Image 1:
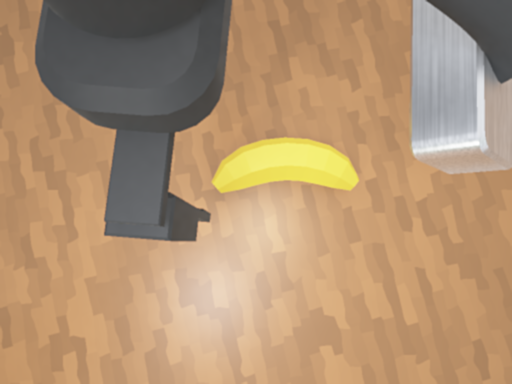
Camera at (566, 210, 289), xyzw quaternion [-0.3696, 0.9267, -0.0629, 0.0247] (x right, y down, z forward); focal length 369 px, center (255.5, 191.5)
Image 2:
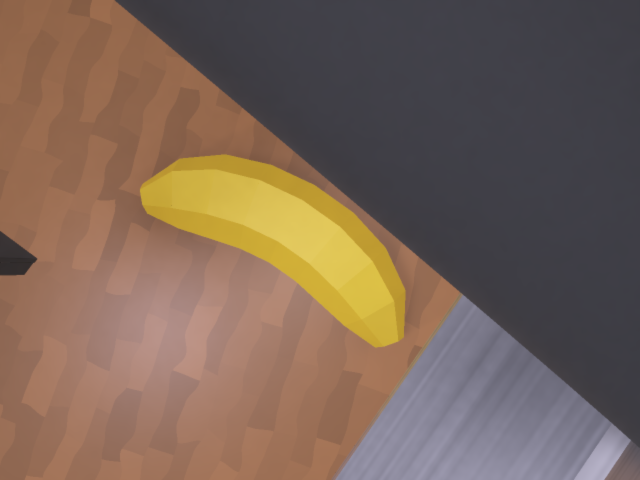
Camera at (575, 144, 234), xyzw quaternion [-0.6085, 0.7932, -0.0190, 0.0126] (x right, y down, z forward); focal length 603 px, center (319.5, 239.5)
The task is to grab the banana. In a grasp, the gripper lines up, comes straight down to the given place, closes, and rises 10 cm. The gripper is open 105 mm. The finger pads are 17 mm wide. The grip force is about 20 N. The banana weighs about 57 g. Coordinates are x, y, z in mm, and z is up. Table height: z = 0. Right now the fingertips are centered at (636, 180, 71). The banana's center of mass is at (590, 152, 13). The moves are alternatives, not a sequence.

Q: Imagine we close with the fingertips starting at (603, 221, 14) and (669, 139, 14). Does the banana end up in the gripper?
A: No

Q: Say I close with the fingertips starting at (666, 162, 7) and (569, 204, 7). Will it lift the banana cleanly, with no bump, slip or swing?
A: Yes.

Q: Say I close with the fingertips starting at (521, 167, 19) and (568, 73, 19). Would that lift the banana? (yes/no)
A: no

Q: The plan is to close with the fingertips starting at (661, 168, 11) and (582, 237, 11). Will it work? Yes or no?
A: No

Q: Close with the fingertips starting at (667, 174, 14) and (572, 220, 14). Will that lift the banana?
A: No.

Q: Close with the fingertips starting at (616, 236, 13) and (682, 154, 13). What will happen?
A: The fingers miss it, and close on air.

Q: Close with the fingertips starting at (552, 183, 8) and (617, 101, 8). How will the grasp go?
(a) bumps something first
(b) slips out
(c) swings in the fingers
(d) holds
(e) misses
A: d
